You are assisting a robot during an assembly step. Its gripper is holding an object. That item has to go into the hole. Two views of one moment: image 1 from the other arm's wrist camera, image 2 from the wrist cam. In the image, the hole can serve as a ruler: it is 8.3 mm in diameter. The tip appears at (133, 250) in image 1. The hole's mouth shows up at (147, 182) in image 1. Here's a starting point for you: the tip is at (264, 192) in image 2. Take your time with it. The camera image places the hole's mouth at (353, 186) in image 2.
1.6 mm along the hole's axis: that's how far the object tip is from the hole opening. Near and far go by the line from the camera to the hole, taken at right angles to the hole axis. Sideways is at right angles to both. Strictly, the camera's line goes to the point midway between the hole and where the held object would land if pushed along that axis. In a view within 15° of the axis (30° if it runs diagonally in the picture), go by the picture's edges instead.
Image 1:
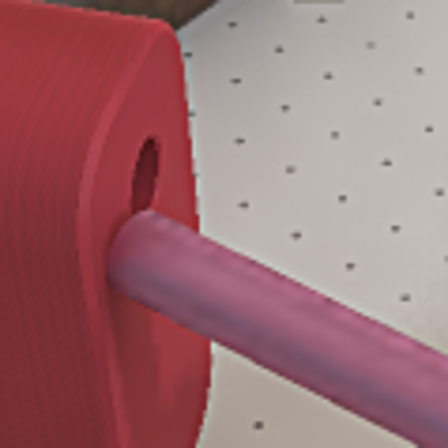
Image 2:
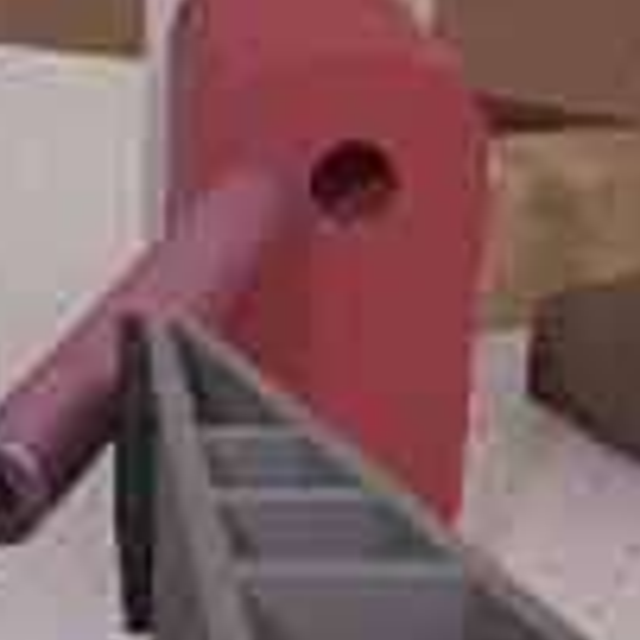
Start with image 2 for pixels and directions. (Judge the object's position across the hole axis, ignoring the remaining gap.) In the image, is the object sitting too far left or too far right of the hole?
Left
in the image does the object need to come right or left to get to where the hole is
right
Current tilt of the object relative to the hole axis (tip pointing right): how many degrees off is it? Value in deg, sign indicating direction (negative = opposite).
20
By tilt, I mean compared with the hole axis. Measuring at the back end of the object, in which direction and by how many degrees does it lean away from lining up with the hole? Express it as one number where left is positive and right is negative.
+20°
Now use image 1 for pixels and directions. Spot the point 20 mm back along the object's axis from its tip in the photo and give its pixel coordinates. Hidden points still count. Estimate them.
(320, 344)
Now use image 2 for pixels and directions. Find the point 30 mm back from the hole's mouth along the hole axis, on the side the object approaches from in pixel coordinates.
(404, 292)
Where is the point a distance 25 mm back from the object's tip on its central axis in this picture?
(185, 279)
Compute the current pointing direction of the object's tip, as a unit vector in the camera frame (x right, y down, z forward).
[0.36, -0.34, 0.87]
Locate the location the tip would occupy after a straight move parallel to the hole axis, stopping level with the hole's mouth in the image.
(262, 188)
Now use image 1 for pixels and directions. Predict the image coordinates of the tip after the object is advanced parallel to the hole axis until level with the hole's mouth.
(116, 248)
